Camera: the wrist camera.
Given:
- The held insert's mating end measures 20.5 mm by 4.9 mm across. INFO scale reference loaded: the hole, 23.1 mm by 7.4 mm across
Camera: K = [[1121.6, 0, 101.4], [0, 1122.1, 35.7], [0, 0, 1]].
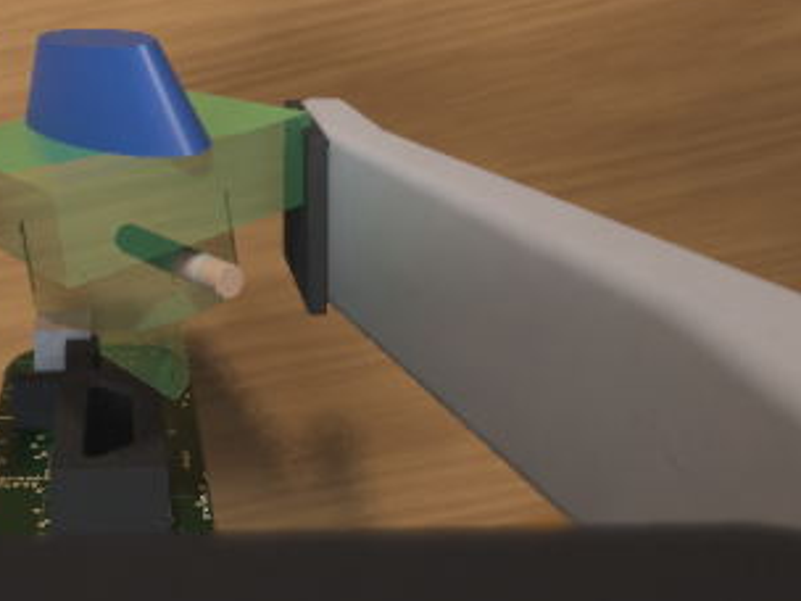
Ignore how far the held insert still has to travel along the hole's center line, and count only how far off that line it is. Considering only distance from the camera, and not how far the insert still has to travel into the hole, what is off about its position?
It is too close to the camera
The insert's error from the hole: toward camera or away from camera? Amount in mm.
Toward camera, 12.3 mm.
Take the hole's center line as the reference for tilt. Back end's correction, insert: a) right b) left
a
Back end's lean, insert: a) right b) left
b
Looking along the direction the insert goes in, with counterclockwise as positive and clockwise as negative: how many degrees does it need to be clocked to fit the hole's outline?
-29.2°
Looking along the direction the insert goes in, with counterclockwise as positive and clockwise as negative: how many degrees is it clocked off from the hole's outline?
29.2°
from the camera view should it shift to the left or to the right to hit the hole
to the left
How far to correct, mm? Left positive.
6.0 mm
